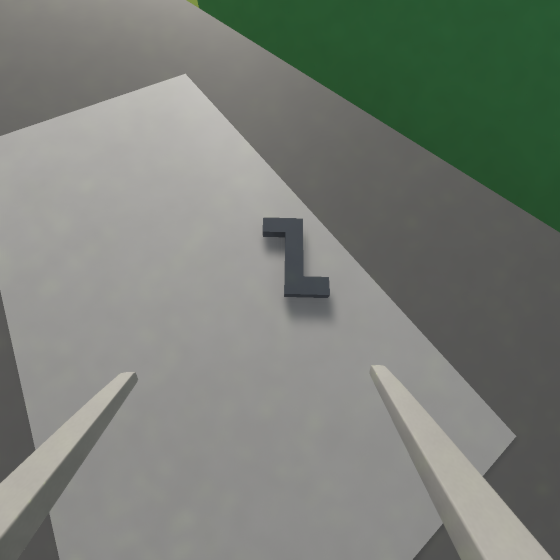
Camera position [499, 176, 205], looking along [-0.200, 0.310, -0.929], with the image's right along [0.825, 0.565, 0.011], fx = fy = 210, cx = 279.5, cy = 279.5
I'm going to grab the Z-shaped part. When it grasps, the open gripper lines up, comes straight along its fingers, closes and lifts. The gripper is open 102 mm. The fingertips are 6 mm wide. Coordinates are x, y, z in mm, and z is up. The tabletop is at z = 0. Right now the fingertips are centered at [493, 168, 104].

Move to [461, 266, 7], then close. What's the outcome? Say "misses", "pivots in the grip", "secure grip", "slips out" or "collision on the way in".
secure grip
